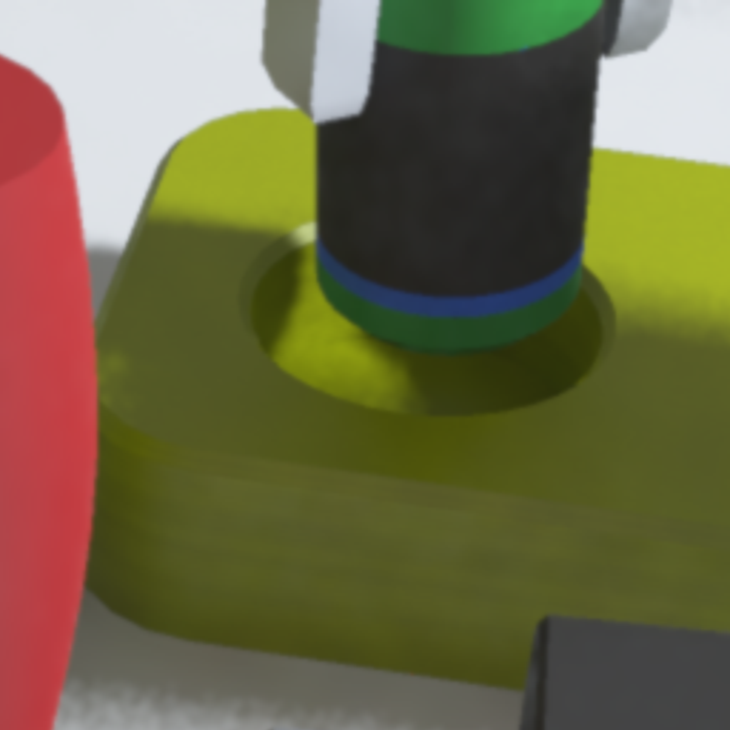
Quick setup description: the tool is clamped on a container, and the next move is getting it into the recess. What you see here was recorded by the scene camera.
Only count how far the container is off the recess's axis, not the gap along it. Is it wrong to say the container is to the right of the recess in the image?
No
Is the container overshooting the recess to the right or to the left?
right
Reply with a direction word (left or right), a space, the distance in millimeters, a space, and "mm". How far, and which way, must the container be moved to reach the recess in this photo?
left 1.4 mm
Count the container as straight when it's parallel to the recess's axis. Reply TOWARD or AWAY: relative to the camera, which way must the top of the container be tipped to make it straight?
AWAY
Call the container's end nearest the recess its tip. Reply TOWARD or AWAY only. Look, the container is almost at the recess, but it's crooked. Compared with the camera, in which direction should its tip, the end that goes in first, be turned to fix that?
TOWARD
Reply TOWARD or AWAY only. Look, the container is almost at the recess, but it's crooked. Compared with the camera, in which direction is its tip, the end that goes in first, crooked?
AWAY
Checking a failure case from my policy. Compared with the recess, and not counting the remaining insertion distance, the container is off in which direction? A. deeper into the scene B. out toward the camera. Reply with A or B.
B
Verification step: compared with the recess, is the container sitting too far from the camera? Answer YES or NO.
NO
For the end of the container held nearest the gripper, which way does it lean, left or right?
left
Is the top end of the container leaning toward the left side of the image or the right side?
Left side
